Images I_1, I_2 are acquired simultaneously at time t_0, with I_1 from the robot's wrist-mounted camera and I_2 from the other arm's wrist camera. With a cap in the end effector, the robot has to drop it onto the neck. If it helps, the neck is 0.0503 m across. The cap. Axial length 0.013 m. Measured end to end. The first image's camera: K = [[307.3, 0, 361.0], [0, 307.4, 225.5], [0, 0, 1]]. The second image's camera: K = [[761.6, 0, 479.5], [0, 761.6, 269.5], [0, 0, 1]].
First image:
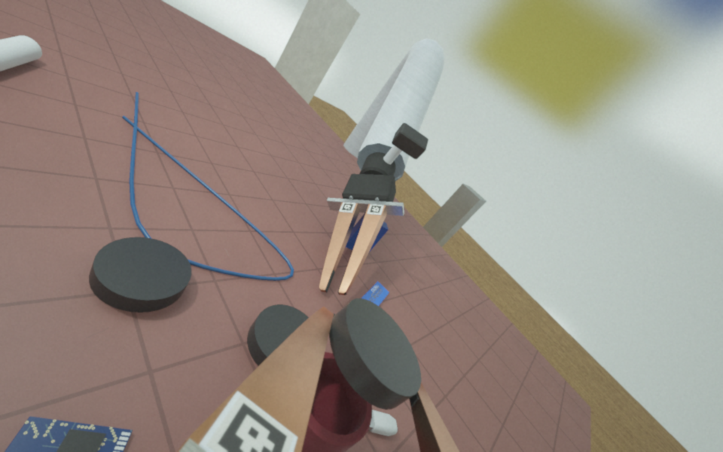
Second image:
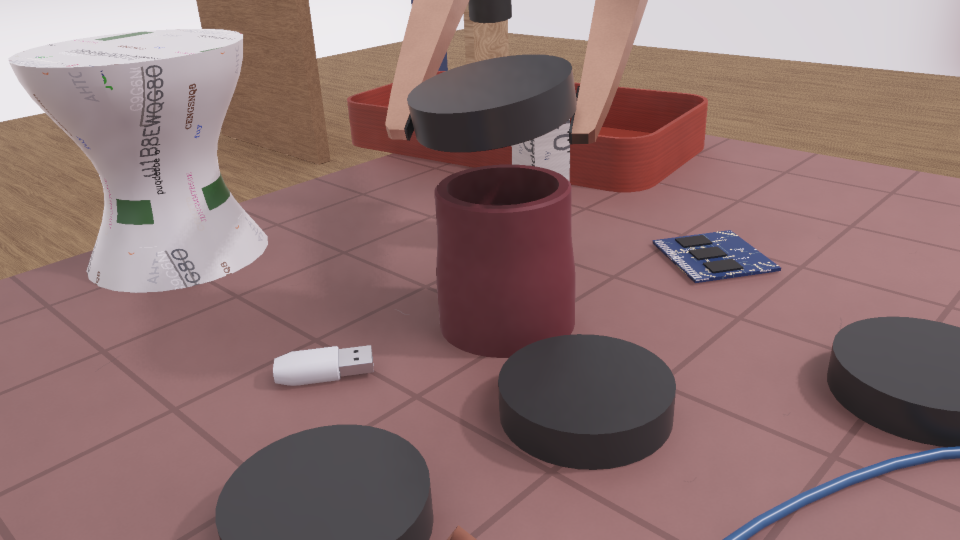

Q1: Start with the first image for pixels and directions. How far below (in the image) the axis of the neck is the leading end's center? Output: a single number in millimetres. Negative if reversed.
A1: -3.2

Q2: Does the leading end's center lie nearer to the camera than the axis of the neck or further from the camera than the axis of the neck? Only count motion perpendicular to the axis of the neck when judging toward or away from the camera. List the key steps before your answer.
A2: The first image: leading end at (367, 355), neck at (336, 393)
The second image: leading end at (495, 119), neck at (502, 185)
Let g be the gap along the axis, d the offset away from the first image's camera, and s the offset downward in the first image
s ≈ -3.2 mm
In the first image it looks 23.8 mm out along the axis: 0.68 g + 0.73 d + 0.01 s = 23.8
In the second image it looks 22.5 mm out along the axis: 0.94 g - 0.28 d + 0.18 s = 22.5
Solving: g = 26.8 mm, d = 7.7 mm
Final answer: Further

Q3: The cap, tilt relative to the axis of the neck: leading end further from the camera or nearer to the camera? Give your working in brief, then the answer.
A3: If it were straight, the cap would be seen about 51° from end-on
It's seen about 59° from end-on
Its tail end leans 59 - 51 = 8° further from the camera, so its leading end points nearer to the camera
Final answer: Nearer
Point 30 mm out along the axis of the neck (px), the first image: (368, 363)
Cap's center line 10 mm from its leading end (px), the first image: (380, 345)
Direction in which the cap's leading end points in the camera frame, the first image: [-0.69, 0.66, 0.29]
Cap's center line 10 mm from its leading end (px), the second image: (490, 90)
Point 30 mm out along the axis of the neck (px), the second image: (499, 103)
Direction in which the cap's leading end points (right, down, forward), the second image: [0.19, 0.85, 0.50]
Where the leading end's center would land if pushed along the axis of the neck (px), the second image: (498, 192)
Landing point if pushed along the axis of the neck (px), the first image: (340, 381)

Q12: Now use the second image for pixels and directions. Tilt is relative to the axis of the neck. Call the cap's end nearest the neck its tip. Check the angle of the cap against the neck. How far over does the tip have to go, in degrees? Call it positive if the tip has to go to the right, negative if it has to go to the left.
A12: -9°

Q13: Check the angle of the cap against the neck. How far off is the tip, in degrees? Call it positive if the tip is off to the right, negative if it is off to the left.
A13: +9°
